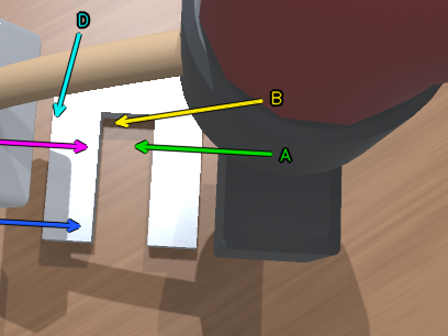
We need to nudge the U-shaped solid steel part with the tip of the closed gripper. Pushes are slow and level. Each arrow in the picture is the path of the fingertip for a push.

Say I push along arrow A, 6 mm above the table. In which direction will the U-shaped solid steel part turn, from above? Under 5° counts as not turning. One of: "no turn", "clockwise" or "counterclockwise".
no turn

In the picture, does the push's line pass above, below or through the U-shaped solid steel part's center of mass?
Through it

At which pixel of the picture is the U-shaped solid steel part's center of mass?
(126, 147)

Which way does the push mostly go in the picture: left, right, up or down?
left
